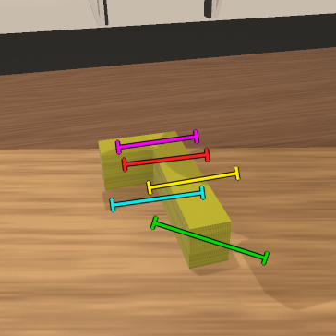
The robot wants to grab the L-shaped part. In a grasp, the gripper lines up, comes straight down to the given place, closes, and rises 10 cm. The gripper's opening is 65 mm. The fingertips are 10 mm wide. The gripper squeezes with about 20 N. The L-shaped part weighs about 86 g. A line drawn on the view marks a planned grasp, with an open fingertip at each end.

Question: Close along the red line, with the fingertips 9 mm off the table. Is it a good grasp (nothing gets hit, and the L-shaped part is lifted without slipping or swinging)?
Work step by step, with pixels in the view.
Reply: Open fingertips: [124, 164] and [207, 154]
Way in: a finger hits the L-shaped part at [122, 144].
Answer: No
